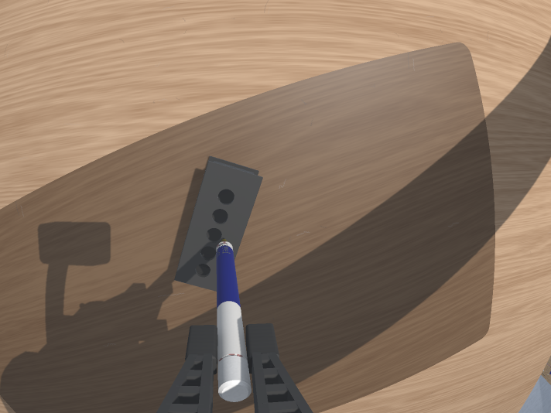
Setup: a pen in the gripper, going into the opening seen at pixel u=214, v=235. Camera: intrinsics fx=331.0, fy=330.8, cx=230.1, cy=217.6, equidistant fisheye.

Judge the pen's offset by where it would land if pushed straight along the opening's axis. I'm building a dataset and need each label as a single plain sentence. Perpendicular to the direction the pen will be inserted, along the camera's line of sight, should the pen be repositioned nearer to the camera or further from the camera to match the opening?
It should be repositioned nearer to the camera.

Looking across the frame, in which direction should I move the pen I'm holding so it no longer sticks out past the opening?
To the left.
